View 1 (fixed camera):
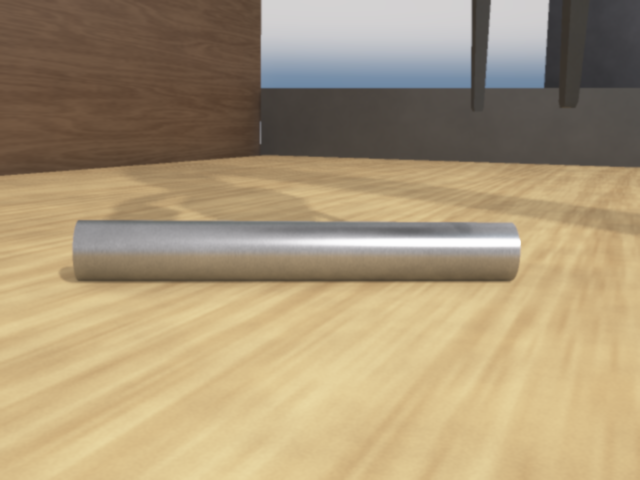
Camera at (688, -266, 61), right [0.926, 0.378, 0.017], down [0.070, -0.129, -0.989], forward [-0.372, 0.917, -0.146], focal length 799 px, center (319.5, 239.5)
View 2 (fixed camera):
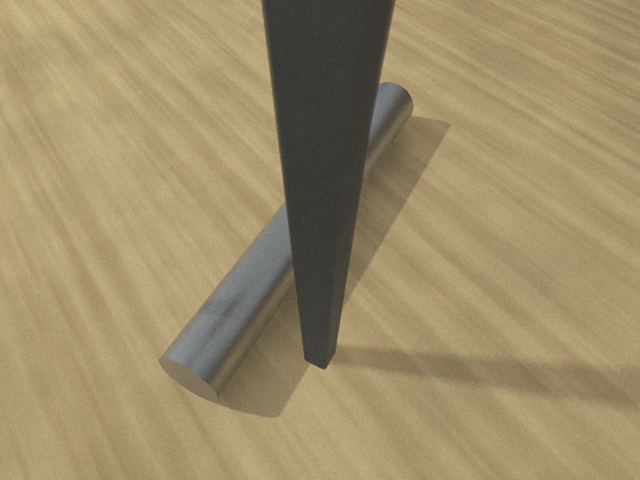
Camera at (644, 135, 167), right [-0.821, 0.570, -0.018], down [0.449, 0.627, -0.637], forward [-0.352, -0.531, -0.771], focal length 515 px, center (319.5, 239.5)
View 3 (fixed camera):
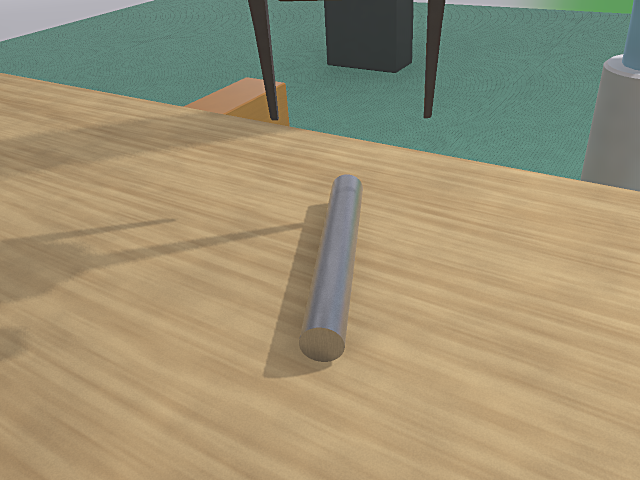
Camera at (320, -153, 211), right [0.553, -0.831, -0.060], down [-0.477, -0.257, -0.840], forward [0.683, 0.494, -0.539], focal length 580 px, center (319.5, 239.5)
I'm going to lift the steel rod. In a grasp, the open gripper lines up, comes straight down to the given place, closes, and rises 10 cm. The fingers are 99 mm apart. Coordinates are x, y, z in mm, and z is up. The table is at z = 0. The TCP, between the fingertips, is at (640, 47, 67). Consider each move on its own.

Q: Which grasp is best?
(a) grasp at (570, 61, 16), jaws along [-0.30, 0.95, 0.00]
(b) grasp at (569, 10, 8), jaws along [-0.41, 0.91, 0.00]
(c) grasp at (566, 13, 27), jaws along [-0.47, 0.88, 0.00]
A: (b)

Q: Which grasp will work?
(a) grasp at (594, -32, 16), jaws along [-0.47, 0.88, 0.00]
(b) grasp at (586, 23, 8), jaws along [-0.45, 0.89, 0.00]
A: (b)

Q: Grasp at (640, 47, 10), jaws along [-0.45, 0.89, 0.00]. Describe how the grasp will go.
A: It swings in the fingers, since they grip too far from its center of mass.

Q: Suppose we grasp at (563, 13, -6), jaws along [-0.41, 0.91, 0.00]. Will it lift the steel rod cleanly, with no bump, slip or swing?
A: No
